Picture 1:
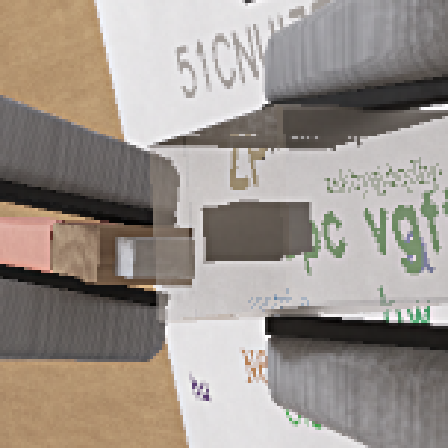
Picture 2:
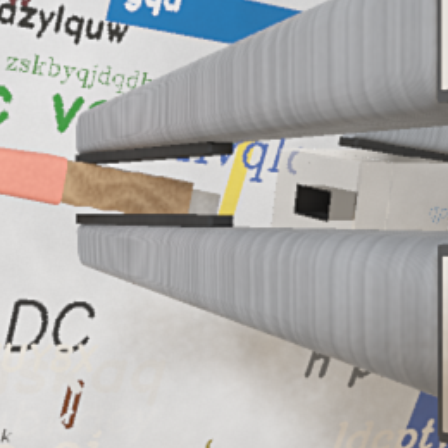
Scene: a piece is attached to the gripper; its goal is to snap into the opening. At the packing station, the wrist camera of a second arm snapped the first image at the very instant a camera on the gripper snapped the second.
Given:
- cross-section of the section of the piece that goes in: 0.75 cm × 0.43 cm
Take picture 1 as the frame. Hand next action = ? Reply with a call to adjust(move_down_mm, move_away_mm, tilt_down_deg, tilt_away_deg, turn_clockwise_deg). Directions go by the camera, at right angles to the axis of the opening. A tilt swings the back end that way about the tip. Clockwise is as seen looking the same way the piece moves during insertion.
adjust(-0.9, -2.2, 6, -10, 2)
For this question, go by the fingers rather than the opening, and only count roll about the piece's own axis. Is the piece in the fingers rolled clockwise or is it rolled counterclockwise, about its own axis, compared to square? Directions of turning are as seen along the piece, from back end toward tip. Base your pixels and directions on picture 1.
clockwise
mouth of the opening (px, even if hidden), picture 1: (242, 233)
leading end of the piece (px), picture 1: (163, 258)
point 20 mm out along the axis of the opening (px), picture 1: (150, 252)
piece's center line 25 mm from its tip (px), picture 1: (98, 250)
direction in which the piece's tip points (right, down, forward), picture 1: [0.32, 0.04, -0.95]
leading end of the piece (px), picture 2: (207, 204)
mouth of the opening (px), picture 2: (312, 202)
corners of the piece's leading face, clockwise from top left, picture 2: (198, 189), (221, 194), (216, 220), (193, 214)
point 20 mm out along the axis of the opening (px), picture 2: (221, 203)
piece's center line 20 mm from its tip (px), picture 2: (97, 186)
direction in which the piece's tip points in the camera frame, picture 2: [0.91, 0.13, 0.39]
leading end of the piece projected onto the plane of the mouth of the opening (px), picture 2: (302, 203)
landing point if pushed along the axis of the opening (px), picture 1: (262, 239)
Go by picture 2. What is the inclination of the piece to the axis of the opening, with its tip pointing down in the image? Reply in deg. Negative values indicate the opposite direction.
9
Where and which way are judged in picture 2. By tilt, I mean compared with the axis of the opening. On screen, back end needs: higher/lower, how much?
Lower, 9°
